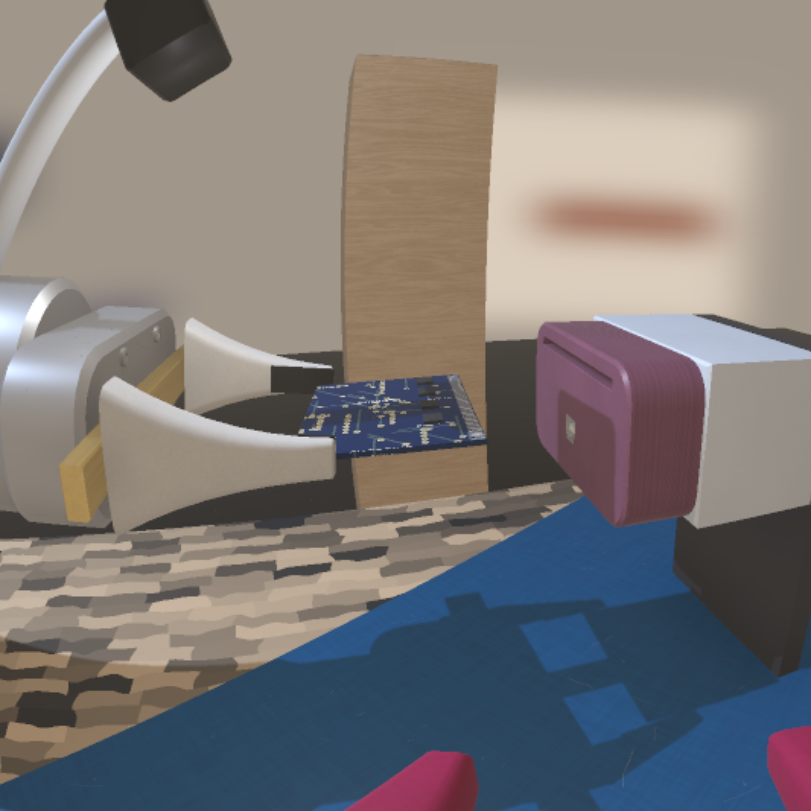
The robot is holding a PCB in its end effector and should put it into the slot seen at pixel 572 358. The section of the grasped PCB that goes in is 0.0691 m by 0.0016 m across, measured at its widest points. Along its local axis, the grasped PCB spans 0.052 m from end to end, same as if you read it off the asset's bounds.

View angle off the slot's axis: 71°
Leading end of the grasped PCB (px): (470, 403)
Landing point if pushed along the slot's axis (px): (583, 395)

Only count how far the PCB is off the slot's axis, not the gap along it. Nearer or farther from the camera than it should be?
nearer

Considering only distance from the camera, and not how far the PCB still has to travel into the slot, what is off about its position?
It is too close to the camera
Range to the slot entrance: 20.8 cm

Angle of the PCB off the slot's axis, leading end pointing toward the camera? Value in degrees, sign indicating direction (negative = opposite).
+3

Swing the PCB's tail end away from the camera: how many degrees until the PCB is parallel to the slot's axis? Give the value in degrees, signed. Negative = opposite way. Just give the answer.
-3

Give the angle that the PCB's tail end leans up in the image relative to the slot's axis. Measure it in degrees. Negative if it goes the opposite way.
-1
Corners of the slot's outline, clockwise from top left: (543, 335), (612, 379), (611, 390), (542, 343)
